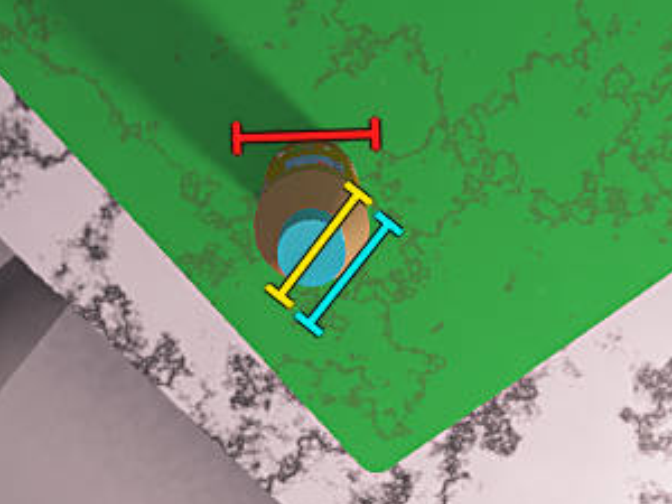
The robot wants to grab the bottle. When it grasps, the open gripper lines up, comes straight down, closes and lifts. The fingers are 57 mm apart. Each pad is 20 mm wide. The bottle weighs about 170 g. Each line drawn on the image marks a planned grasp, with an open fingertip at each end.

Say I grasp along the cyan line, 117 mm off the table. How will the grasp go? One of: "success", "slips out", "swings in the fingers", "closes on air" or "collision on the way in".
slips out
